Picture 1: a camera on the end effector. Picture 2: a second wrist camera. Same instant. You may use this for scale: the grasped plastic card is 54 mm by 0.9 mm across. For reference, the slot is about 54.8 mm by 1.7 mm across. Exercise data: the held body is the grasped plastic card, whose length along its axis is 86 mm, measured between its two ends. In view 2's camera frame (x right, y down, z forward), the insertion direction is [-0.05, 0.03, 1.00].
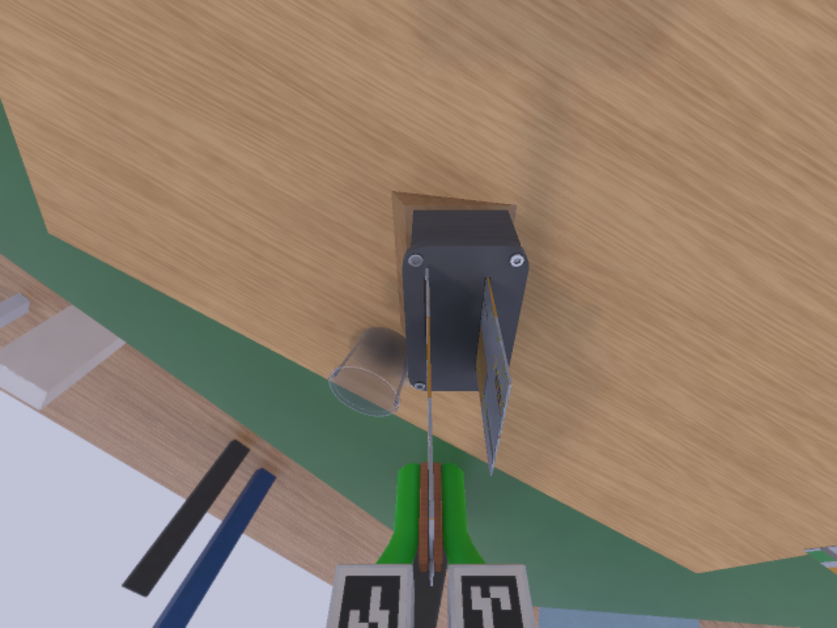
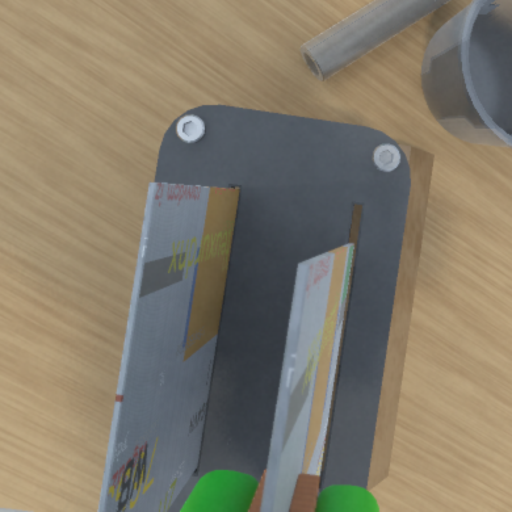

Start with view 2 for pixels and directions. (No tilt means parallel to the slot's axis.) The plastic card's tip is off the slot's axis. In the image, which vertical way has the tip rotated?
Down
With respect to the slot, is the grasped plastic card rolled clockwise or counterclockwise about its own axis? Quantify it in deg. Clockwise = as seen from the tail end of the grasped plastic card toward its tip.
0 degrees
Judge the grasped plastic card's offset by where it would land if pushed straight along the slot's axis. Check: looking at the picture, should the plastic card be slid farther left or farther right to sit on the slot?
Farther right
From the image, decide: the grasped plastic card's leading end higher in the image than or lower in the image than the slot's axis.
Lower
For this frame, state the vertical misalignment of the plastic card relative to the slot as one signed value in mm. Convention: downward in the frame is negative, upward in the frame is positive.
-7 mm
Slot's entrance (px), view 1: [427, 329]
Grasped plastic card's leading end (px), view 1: [427, 320]
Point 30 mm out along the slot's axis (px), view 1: [427, 384]
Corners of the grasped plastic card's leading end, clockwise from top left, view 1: [425, 270], [428, 270], [428, 360], [426, 360]
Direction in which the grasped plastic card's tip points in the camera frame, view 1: [-0.02, -0.67, 0.74]
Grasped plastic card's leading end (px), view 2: [330, 385]
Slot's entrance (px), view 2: [337, 345]
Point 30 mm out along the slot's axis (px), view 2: [326, 384]
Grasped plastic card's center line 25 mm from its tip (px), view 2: [319, 419]
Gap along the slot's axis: 2 mm
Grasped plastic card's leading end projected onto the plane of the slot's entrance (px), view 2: [331, 382]
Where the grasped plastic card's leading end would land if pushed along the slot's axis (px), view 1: [427, 317]
